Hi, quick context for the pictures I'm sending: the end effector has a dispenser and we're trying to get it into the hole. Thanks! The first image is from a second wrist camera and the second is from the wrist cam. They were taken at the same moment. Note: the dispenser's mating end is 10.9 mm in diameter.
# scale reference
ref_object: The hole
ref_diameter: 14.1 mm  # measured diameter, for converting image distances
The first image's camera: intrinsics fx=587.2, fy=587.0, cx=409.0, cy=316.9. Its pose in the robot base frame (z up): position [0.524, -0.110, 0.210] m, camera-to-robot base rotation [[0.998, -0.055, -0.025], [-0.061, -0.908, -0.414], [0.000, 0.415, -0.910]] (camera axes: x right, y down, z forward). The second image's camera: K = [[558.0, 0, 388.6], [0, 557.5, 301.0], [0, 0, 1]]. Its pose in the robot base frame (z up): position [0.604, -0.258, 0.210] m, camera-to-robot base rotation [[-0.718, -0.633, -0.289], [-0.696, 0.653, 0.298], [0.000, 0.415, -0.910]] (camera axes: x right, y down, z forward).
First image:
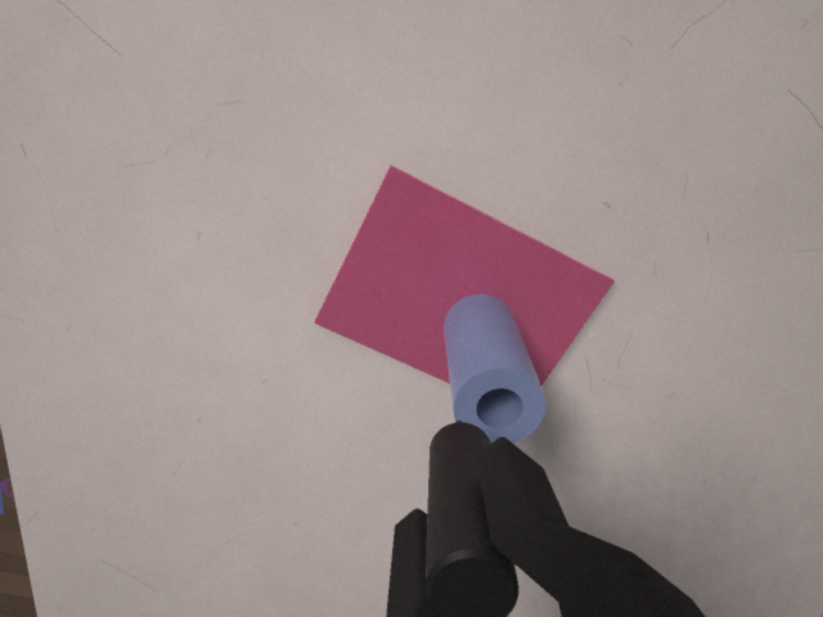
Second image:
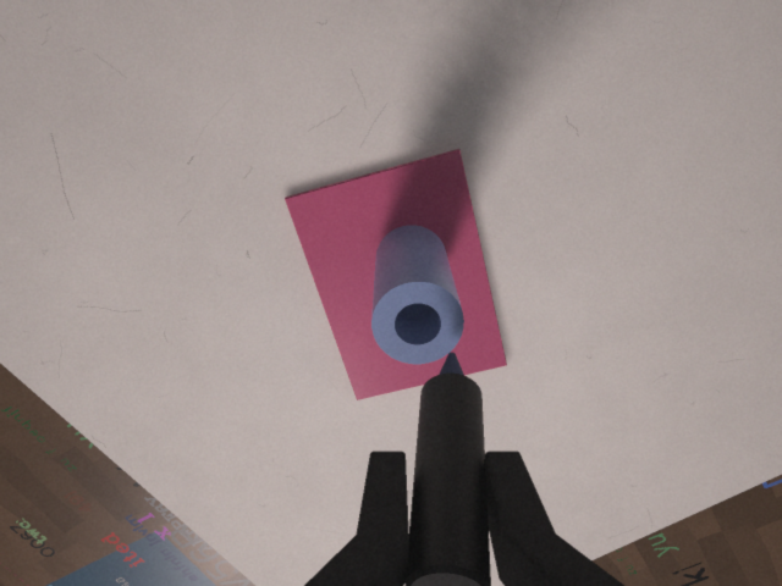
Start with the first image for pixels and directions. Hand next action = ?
Swing the dispenser's back end 11° to the far side, pivoting on its leading end. Shift the dispenser 13 mm right. Then slide it straight in.
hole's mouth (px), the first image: (499, 408)
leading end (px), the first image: (458, 423)
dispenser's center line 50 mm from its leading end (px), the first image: (466, 520)
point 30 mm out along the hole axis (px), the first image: (515, 473)
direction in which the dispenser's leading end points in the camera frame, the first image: [0.05, -0.24, 0.97]
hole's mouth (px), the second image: (417, 324)
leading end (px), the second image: (451, 354)
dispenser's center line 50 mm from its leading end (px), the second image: (449, 495)
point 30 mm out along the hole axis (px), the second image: (423, 378)
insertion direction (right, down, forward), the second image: [0.00, -0.41, 0.91]
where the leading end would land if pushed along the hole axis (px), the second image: (450, 347)
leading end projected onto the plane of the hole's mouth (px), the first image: (457, 414)

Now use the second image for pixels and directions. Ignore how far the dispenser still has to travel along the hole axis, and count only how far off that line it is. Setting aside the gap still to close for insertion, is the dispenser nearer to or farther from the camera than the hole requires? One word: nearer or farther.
farther

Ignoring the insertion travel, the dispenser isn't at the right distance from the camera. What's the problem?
It's too far from the camera.
